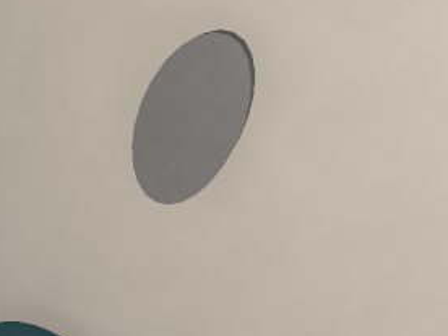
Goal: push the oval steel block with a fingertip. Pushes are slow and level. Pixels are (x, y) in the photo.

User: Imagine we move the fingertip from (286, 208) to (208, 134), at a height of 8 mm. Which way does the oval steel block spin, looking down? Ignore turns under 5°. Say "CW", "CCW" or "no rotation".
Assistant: no rotation
